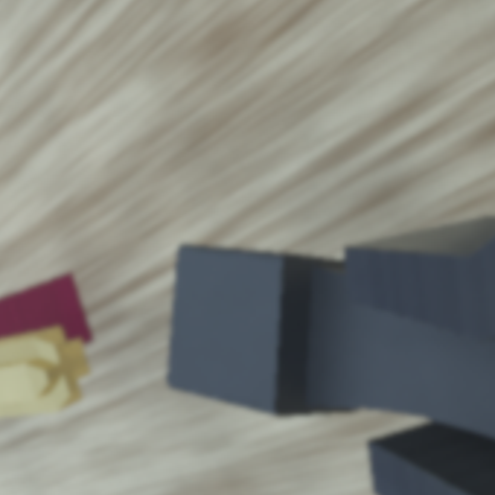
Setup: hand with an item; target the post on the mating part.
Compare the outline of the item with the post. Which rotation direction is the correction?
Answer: Counterclockwise

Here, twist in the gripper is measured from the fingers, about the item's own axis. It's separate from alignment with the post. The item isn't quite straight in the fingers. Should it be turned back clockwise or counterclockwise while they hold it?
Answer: It should be turned back counterclockwise, 17 degrees.

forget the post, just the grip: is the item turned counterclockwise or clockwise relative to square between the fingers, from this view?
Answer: clockwise

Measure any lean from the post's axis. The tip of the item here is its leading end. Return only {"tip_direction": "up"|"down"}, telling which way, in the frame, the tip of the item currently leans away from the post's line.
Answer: {"tip_direction": "up"}

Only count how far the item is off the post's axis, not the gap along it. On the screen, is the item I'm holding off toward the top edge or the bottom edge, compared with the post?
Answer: top

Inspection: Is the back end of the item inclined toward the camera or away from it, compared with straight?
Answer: The back end is inclined 4° away from the camera.

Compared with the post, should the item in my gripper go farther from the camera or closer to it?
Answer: It should go closer to the camera.
